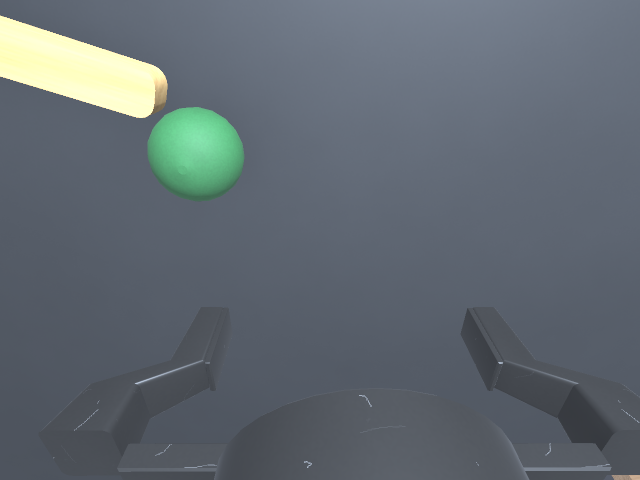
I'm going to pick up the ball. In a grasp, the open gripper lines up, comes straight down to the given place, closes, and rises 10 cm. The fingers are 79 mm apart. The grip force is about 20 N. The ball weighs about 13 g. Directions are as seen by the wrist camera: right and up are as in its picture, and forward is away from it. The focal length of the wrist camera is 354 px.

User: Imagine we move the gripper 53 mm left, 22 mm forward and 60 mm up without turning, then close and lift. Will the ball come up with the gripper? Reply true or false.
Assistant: true
